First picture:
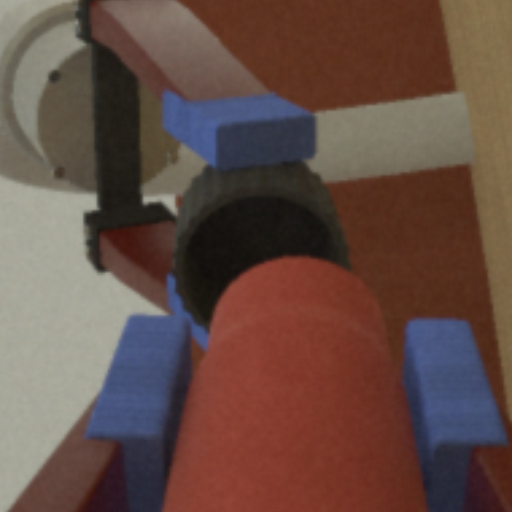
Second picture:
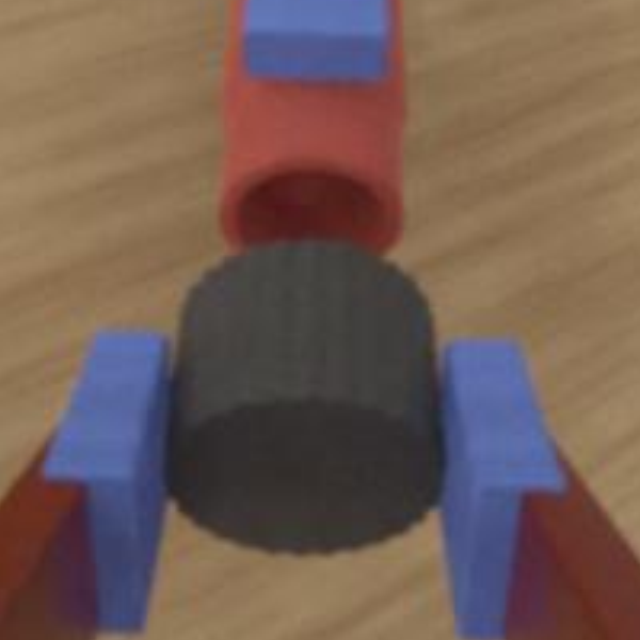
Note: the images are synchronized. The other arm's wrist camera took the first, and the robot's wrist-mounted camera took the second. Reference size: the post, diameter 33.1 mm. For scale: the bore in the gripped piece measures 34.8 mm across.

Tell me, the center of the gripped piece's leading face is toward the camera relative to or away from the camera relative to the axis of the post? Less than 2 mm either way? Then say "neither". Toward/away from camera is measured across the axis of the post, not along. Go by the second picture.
toward
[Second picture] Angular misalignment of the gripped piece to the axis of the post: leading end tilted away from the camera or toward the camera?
away
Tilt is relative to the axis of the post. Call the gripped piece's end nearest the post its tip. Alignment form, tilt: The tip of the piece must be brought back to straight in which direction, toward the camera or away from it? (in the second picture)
The tip must be brought back 4.9° toward the camera.
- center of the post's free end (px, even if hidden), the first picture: (298, 335)
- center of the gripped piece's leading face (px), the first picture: (261, 270)
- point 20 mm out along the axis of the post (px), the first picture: (298, 291)
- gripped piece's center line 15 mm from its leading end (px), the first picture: (259, 244)
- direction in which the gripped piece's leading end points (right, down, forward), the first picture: [0.10, 0.37, -0.92]
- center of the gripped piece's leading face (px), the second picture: (306, 330)
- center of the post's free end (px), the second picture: (310, 223)
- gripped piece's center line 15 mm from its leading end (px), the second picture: (305, 408)
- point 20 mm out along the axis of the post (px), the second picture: (308, 313)
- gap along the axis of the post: 30 mm
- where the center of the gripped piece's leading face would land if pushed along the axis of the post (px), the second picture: (310, 190)
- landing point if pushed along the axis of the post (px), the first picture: (255, 333)
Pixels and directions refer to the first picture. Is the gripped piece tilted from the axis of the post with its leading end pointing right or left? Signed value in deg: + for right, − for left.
4.9
